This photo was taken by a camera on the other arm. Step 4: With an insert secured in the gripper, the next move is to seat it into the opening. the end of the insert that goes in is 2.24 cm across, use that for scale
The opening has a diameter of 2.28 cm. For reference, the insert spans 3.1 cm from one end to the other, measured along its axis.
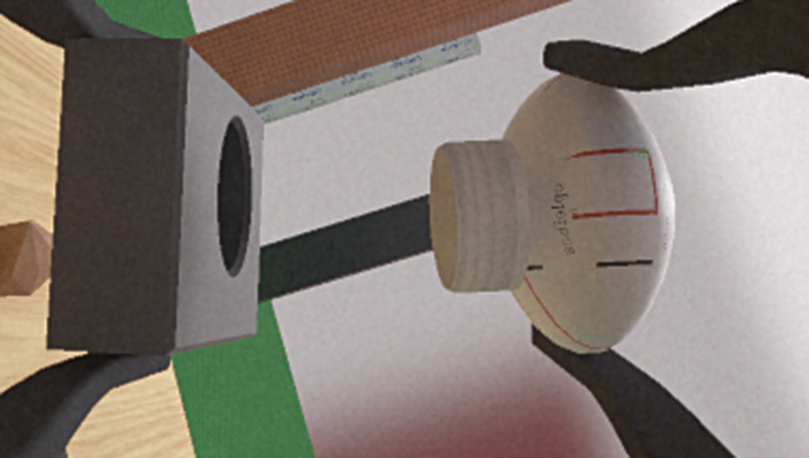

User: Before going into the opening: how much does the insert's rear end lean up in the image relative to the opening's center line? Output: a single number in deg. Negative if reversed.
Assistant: 4

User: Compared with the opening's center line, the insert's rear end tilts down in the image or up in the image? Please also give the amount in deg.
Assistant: Up, 4°

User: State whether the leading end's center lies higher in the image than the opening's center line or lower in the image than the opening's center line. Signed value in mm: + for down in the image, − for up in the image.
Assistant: 2.6

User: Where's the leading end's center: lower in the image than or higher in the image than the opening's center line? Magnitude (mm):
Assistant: Lower, 2.6 mm

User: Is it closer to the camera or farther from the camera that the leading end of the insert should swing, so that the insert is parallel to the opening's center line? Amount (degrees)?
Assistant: Farther, 11°

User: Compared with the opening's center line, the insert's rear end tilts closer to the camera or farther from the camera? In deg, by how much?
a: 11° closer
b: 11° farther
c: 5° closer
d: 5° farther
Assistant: b

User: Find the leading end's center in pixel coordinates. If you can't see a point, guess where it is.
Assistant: x=442, y=217

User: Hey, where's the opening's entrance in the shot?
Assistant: x=236, y=196

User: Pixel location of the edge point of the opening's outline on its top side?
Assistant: x=237, y=122

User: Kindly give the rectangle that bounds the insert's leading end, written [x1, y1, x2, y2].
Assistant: [429, 146, 457, 289]

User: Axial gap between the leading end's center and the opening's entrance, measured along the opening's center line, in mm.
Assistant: 31.2 mm

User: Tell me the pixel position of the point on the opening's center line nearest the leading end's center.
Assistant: x=442, y=200

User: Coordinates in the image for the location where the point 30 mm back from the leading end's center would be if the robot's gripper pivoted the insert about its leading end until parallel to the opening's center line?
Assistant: x=655, y=222

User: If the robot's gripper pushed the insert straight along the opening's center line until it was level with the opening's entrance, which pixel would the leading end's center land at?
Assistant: x=237, y=213

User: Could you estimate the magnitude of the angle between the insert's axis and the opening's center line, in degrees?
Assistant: 12°
